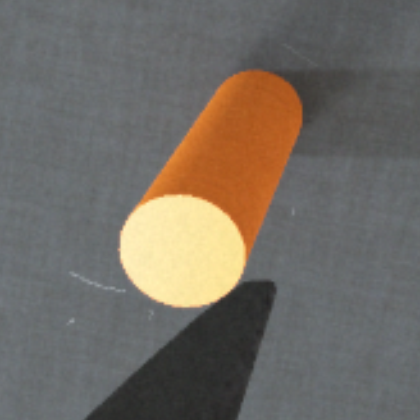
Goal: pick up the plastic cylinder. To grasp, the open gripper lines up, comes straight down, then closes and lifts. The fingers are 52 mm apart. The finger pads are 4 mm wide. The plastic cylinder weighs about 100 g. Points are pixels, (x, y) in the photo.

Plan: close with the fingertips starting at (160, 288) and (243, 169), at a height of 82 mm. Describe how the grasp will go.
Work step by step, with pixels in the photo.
Way in: clear.
The fingers overlap it by 22 mm from their tips.
Width at the pads: 37 mm
Once gripped, the pads press on it about 5° from head-on.
Weight: about 100 g
Center of mass: (225, 171), 3 mm horizontally from the middle of where it's gripped
The pads can hold that.
Answer: It's held firmly, and lifts cleanly.
